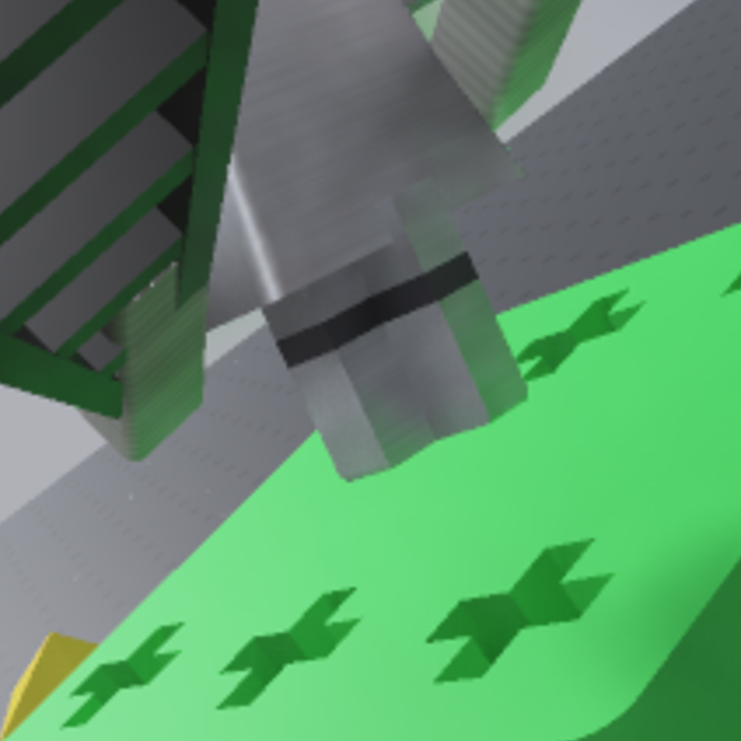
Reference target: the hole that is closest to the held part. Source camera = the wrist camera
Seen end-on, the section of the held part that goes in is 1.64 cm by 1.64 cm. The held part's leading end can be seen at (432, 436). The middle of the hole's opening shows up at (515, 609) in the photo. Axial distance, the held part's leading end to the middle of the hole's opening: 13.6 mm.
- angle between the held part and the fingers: 71.8 degrees
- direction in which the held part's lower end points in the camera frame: [0.43, 0.89, 0.12]
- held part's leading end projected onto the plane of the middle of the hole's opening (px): (526, 575)
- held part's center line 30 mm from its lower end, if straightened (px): (207, 105)
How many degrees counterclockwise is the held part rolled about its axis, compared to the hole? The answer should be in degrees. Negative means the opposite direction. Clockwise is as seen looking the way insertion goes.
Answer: 4.9
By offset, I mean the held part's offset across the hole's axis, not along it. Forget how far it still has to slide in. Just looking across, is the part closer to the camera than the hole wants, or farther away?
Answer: farther away
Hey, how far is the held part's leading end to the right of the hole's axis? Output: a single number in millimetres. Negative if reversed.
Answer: 2.2
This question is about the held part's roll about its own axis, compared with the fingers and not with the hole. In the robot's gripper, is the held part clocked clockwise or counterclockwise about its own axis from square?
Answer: counterclockwise
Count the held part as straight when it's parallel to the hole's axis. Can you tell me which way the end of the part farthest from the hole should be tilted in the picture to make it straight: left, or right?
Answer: Left
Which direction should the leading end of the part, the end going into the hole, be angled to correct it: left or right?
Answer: right
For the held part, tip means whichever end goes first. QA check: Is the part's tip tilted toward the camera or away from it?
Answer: The tip is tilted 7.6° toward the camera.
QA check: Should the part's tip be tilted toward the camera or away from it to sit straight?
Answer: The tip should be tilted 7.6° away from the camera.
